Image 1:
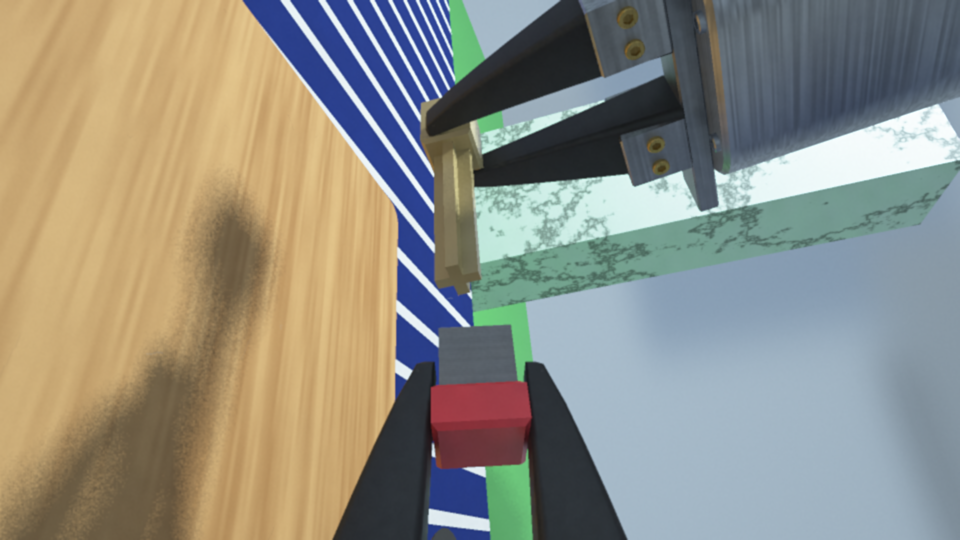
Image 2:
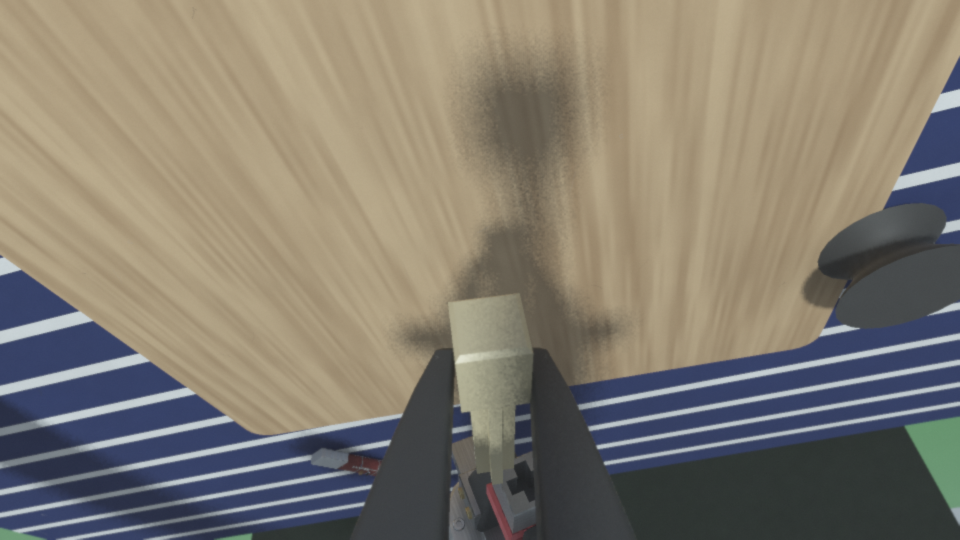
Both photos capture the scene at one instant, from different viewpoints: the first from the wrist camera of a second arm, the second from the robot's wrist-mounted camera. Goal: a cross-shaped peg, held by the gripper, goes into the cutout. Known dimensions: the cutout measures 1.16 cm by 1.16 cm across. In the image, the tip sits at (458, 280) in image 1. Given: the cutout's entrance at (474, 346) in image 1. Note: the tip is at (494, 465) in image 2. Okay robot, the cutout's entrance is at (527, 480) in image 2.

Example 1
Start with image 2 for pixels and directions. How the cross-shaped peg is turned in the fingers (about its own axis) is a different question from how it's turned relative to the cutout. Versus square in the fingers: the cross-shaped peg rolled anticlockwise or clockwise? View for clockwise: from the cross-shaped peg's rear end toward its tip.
anticlockwise
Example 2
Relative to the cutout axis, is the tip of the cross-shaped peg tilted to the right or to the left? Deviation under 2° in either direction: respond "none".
none
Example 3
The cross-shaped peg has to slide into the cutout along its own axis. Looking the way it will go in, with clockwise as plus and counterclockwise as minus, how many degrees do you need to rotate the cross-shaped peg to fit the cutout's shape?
-15°
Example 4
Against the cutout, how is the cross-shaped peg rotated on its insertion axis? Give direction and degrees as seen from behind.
Clockwise 15°
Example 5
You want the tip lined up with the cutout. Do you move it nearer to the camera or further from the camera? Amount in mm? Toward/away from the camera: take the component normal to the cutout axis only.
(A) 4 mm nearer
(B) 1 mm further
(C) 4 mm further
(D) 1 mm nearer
B
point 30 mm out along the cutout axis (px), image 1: (468, 250)
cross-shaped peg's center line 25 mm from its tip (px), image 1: (454, 206)
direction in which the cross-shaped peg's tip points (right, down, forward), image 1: [0.06, 0.74, -0.67]
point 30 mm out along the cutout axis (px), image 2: (532, 433)
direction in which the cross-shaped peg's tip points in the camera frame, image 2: [0.04, 0.66, 0.75]
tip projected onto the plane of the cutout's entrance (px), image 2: (494, 482)
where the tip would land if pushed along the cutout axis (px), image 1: (459, 322)
